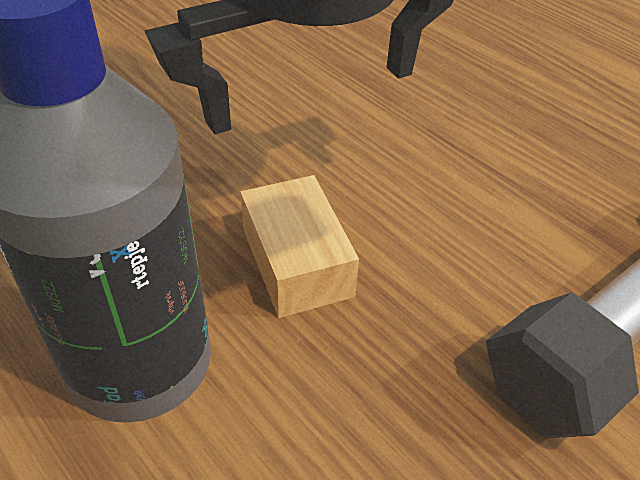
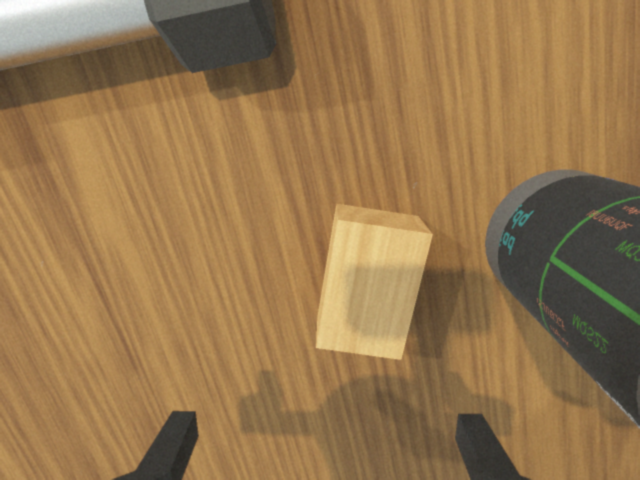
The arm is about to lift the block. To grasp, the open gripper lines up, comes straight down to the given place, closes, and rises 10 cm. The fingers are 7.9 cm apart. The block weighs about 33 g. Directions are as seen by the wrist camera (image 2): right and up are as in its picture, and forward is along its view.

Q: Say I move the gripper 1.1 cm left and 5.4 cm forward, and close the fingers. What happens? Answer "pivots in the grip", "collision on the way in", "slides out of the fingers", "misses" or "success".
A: misses

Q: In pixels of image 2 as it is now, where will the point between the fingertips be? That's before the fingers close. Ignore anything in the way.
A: (299, 369)

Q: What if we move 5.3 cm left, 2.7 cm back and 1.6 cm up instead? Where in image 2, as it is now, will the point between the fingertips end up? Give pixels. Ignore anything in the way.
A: (106, 410)

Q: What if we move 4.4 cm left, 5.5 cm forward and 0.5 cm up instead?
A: (224, 358)

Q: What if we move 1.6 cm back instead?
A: (326, 452)
